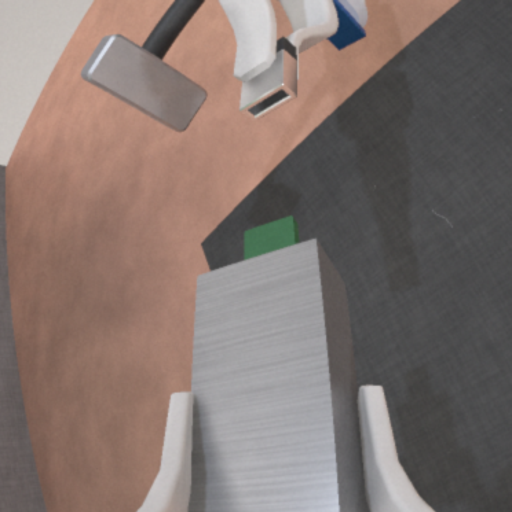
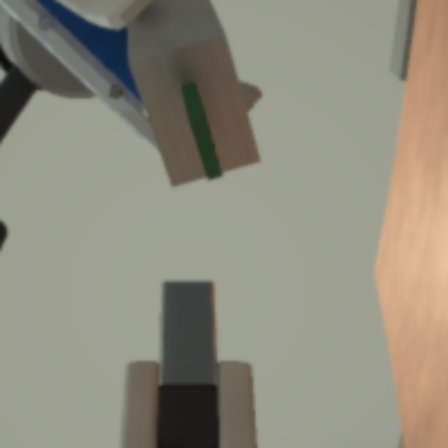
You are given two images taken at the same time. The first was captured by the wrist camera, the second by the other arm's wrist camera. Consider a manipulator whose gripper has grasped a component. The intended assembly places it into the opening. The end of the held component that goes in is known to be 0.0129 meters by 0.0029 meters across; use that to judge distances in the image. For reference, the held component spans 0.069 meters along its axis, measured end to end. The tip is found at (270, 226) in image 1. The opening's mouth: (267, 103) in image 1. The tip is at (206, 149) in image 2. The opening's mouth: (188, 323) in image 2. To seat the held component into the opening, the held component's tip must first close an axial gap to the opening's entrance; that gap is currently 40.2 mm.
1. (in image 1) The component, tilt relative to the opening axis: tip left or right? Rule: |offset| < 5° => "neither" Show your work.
Tip at (270, 226)
50 mm back along its center line: (278, 430)
If it were straight, that would be at (263, 437)
The difference has a component of 13.5 px right
At about 5.02 px/mm, that's 13.5 / 5.02 = 2.7 mm
Its tail end leans asin(2.7 / 50) = 3° that way, so its tip points left
Final answer: neither

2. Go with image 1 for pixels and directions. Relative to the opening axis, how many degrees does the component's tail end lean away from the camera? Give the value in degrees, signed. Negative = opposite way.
-10

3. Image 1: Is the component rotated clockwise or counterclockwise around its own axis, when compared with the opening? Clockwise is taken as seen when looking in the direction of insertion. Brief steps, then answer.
Across its tip, its midline runs from (248, 233) to (294, 218)
Matched to the opening, that would run from (252, 237) to (290, 214)
So it's rolled about 16° clockwise
Final answer: clockwise

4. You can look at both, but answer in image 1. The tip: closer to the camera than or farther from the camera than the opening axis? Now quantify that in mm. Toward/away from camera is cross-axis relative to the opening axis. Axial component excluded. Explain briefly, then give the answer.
Image 1: tip at (270, 226), opening at (267, 103)
Image 2: tip at (206, 149), opening at (188, 323)
Let g be the gap along the axis, d the offset away from image 1's camera, and s the offset to the right in image 1
s ≈ 2.1 mm
In image 1 it looks 29.5 mm out along the axis: 0.69 g + 0.72 d - 0.01 s = 29.5
In image 2 it looks 3.1 mm across the axis (right is positive): 0.73 d + 0.69 s = 3.1
Solving: g = 40.4 mm, d = 2.3 mm
Final answer: farther, 2.3 mm

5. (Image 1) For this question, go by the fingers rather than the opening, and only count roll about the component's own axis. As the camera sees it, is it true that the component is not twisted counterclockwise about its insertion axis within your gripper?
No

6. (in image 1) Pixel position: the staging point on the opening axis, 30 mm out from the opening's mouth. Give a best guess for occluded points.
(263, 186)

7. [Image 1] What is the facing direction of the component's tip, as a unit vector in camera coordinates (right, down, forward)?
[-0.03, -0.89, 0.46]

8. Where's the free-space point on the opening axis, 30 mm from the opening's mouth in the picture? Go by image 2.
(188, 185)

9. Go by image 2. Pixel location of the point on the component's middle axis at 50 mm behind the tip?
(183, 56)

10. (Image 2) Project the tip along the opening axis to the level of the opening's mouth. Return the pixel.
(211, 323)

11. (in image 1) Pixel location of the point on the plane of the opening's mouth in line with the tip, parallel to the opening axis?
(274, 109)

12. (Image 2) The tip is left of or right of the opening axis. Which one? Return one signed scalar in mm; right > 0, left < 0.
3.1

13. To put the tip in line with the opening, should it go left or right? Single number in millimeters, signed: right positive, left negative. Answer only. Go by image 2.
-3.1
